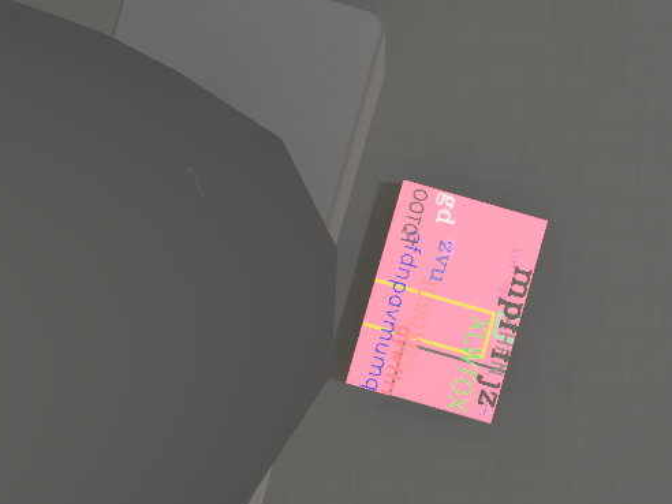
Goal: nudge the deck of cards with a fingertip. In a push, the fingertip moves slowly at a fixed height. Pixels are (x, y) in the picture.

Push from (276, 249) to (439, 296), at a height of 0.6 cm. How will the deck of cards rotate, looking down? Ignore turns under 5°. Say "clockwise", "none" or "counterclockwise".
none
